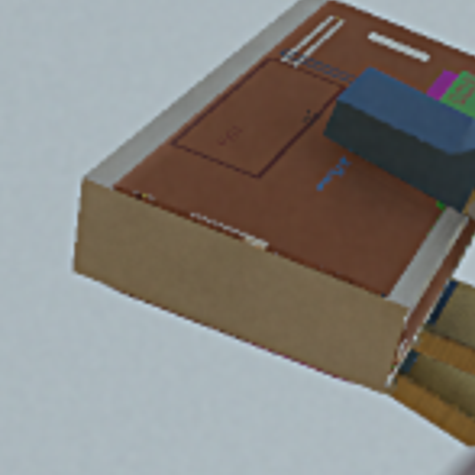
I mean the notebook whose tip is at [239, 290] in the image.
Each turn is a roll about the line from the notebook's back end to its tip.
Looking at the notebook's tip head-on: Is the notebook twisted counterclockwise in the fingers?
yes
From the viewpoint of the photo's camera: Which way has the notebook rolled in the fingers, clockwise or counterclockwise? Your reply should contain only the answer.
counterclockwise
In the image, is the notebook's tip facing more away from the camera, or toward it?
toward
